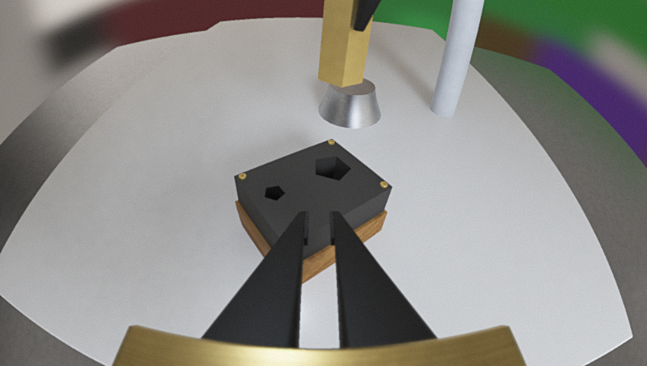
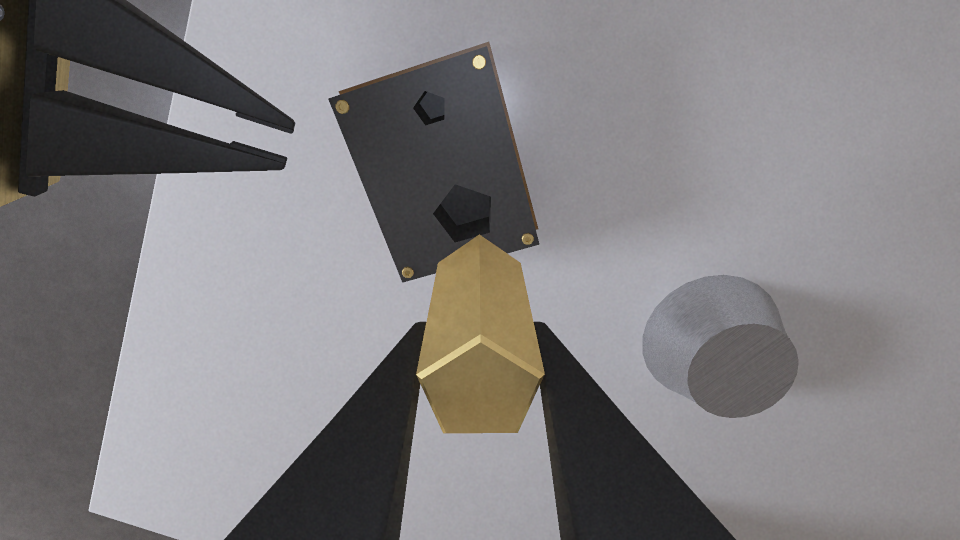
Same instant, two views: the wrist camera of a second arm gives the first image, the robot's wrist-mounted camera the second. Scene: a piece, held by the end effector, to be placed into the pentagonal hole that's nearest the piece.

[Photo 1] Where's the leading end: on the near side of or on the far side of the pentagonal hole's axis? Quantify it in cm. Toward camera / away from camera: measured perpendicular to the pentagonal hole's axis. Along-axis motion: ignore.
far side, 0.69 cm
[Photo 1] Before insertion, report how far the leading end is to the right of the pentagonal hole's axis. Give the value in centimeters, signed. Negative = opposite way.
-0.30
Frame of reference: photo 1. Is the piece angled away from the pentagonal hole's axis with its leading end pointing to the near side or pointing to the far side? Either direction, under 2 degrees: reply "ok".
ok
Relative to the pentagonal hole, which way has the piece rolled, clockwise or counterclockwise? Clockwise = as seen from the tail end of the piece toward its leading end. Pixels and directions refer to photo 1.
clockwise
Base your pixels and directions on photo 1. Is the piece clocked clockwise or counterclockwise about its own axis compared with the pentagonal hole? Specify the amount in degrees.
clockwise, 17 degrees
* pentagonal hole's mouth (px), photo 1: (331, 167)
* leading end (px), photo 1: (339, 79)
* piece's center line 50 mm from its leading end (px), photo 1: (347, 11)
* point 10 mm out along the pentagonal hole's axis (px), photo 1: (332, 158)
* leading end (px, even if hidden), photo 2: (479, 273)
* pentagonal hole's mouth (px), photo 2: (464, 214)
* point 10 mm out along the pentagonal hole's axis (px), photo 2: (464, 220)
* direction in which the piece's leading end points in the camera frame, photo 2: [-0.01, -0.40, 0.92]
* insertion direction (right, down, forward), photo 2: [-0.01, -0.40, 0.92]
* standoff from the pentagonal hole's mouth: 7.67 cm
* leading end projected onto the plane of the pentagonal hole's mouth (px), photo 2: (478, 215)
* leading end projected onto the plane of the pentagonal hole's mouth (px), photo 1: (328, 162)
